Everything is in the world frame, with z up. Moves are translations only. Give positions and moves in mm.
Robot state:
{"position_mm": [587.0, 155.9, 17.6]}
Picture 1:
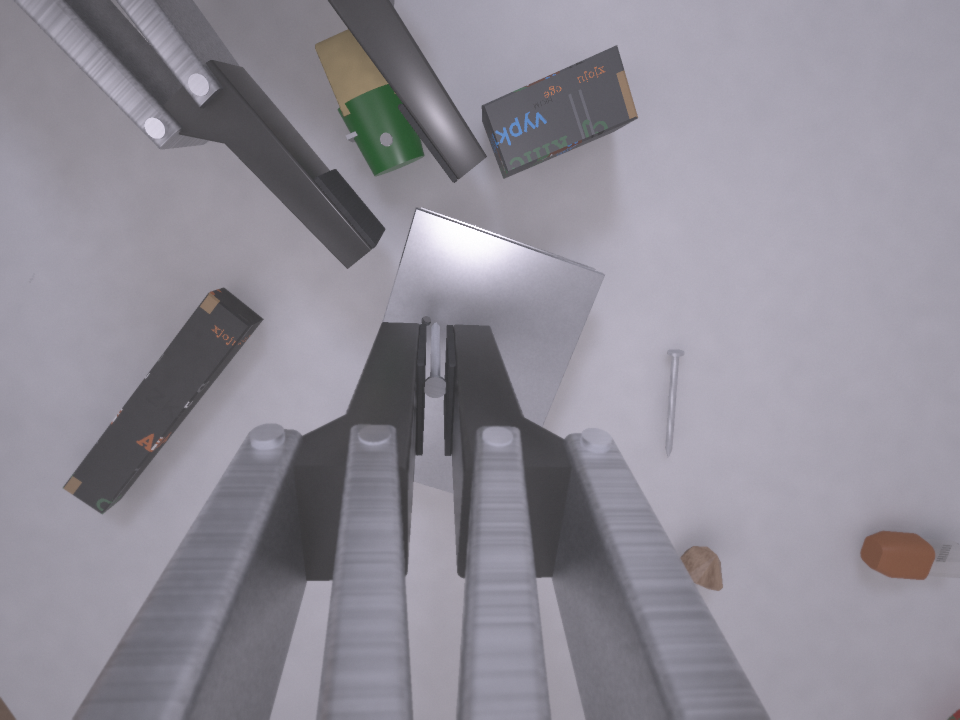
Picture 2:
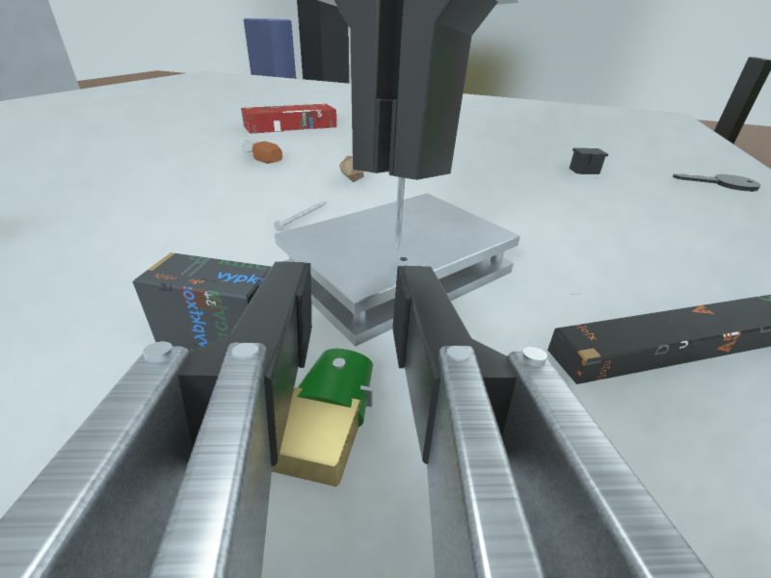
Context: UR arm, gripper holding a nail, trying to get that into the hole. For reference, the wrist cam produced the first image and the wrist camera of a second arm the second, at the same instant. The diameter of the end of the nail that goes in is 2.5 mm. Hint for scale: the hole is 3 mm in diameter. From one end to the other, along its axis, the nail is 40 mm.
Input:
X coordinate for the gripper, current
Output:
587.0 mm
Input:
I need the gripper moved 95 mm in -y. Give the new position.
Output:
[587.0, 60.9, 17.6]
